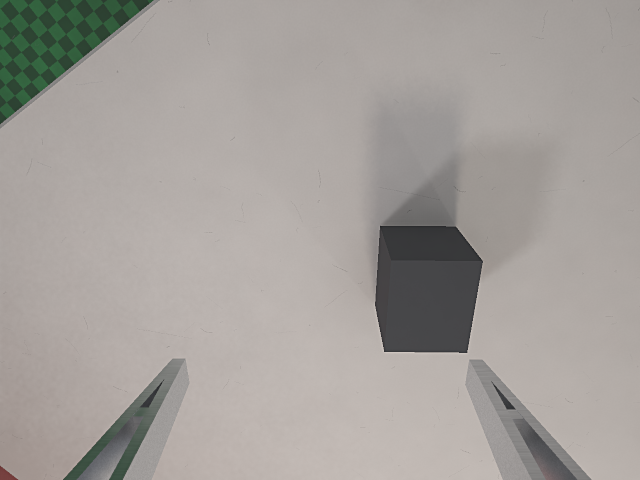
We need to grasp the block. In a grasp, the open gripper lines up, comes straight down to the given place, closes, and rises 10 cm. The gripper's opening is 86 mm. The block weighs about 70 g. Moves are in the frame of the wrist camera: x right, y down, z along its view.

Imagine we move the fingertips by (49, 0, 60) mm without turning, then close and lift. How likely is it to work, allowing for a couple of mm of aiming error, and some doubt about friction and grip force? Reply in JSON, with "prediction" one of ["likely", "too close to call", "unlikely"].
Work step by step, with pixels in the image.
Open fingertips: (337, 329) and (529, 329)
Their height above the table: 45 mm
Way in: clear.
Between the pads: nothing. They close 4 mm short of it.
Answer: {"prediction": "unlikely"}

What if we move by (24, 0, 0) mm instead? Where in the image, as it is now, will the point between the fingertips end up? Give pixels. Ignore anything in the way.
(403, 371)
